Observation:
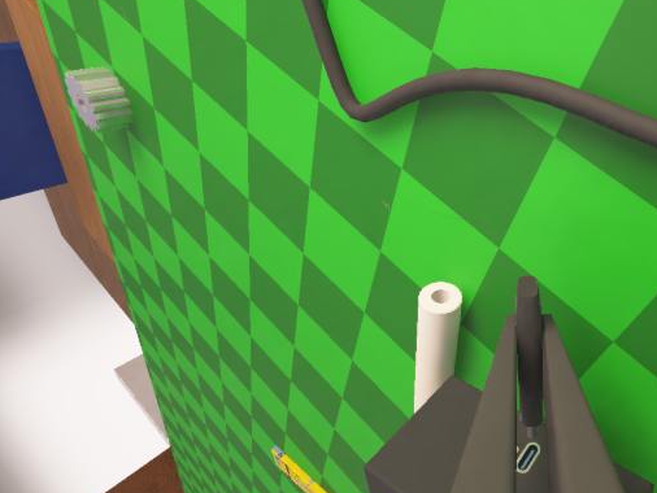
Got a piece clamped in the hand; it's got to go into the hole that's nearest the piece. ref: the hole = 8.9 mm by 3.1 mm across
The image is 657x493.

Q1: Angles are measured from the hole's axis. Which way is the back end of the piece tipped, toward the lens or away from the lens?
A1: Away from the lens
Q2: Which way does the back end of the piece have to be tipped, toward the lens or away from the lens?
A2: Toward the lens
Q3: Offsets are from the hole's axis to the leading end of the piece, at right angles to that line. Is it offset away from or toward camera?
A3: Away
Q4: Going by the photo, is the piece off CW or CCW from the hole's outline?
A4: It's off 33° CCW.
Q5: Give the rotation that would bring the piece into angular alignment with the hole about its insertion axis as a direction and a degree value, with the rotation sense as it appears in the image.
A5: clockwise 33 deg
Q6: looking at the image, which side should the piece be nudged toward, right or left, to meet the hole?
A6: left
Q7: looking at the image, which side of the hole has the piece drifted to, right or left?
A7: right
